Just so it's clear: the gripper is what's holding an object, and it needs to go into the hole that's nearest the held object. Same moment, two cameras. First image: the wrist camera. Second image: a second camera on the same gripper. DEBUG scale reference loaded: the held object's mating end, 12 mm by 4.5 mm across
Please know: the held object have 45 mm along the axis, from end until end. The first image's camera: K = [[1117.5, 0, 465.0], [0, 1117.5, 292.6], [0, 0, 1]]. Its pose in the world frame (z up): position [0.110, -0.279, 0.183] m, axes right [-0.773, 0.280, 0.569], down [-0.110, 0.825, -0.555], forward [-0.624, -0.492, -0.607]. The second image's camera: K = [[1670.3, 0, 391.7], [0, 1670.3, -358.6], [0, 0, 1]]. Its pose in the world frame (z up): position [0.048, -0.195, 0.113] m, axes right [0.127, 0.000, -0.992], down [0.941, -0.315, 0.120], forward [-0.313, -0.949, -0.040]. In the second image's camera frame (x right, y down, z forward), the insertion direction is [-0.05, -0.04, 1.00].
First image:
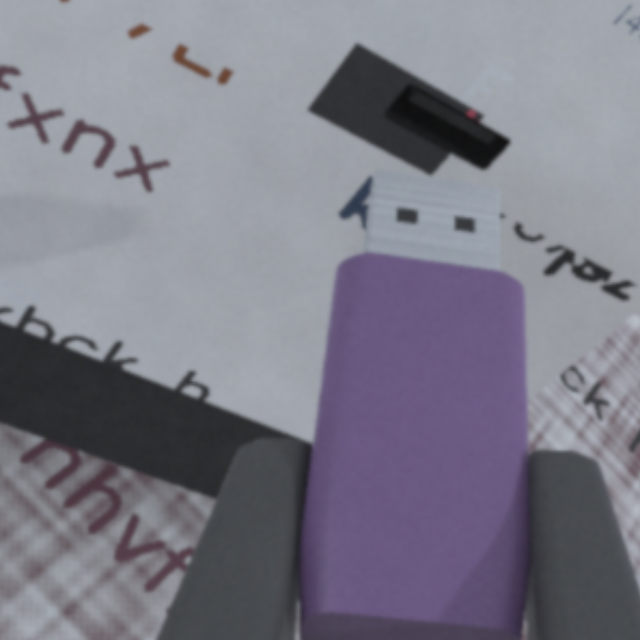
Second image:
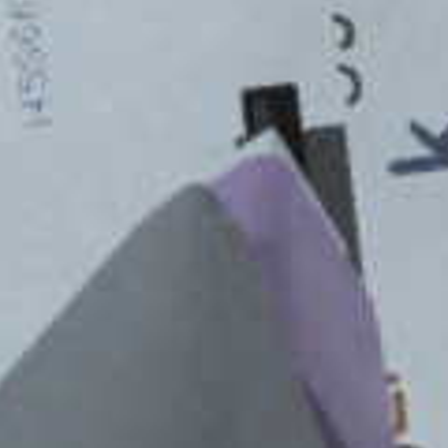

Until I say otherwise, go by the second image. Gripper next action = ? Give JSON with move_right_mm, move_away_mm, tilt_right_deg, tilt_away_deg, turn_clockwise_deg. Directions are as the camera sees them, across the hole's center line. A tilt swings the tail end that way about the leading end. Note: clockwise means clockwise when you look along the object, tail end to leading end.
{"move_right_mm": -1.0, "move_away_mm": -0.5, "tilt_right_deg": -2, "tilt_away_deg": 1, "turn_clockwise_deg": 24}
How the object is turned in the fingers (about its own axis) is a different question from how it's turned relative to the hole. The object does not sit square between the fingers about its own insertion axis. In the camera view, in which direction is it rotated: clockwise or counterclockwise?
Clockwise
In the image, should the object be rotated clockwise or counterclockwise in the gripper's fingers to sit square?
counterclockwise
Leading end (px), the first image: x=434, y=193
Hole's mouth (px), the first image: x=448, y=128
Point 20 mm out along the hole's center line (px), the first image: x=442, y=270
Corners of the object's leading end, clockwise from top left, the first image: x=374, y=167, x=500, y=186, x=490, y=219, x=368, y=201
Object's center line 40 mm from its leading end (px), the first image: x=413, y=581
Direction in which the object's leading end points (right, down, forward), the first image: [0.02, -0.75, 0.66]
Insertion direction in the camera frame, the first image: [0.02, -0.73, 0.68]
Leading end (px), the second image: x=286, y=202
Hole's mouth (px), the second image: x=277, y=155
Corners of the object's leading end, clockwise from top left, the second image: x=225, y=154, x=273, y=126, x=347, y=248, x=300, y=277
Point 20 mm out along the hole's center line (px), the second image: x=271, y=248
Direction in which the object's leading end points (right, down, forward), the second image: [-0.07, -0.02, 1.00]
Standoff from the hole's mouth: 9.4 mm
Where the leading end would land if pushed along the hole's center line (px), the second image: x=288, y=161
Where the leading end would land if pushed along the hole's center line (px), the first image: x=437, y=131
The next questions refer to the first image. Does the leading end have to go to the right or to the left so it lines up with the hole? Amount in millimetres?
Right, 1.1 mm
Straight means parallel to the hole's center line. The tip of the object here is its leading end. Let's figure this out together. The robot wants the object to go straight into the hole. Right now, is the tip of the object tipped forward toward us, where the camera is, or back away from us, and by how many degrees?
Forward toward us, 2 degrees.
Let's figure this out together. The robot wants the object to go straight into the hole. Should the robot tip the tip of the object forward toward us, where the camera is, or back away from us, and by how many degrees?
Back away from us, 2 degrees.
